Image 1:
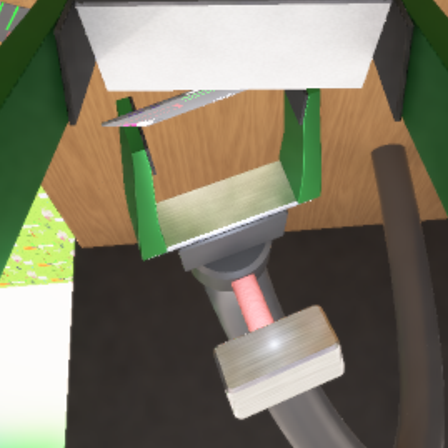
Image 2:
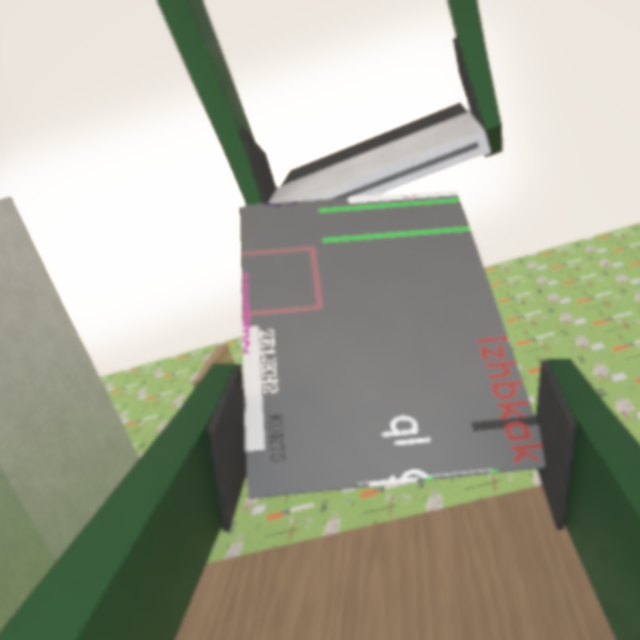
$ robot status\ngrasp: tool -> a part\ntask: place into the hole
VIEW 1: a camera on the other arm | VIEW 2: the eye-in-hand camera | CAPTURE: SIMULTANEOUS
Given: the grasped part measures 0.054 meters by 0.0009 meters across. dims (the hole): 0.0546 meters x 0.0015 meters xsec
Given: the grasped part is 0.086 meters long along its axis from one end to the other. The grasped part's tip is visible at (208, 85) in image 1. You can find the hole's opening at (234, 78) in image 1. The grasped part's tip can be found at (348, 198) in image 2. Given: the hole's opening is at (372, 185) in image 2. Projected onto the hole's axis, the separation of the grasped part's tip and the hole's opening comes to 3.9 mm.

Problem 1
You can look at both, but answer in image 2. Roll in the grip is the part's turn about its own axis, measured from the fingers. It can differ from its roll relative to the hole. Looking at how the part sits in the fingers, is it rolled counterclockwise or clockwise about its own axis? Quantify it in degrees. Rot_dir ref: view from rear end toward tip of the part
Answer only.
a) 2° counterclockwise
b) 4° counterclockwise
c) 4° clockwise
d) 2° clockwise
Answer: d

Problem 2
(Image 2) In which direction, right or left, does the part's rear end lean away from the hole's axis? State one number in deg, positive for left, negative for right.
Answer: -8

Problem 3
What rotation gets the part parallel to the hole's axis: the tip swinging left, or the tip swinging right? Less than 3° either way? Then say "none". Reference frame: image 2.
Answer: Right

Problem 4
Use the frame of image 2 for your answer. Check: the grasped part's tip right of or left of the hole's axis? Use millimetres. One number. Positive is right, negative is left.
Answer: -6

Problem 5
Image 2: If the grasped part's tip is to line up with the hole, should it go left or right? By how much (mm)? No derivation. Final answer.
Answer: 6 mm right

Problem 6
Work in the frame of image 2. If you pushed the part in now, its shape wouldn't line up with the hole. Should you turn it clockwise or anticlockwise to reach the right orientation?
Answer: Turn it anticlockwise.

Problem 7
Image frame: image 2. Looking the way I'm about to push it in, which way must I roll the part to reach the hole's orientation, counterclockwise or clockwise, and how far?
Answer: Counterclockwise, 19°.

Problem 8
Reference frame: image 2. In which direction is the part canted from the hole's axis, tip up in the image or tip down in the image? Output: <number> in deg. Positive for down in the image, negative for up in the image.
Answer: -22

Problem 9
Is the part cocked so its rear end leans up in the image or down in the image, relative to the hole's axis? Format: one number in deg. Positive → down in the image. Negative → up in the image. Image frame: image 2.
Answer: 22

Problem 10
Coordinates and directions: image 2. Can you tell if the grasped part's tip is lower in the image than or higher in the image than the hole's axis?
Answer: Lower
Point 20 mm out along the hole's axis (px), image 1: (235, 113)
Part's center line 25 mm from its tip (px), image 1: (212, 90)
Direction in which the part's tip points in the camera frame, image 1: [0.00, -0.10, -1.00]
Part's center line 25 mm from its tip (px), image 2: (360, 262)
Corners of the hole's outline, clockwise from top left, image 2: (273, 220), (474, 142), (476, 148), (276, 226)
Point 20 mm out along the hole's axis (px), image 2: (371, 203)
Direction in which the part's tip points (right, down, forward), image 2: [-0.12, -0.78, 0.61]
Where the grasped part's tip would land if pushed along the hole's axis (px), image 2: (349, 194)
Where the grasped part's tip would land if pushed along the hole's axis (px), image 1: (208, 78)

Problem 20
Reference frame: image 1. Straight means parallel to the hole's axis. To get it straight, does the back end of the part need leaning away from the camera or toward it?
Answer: Toward the camera
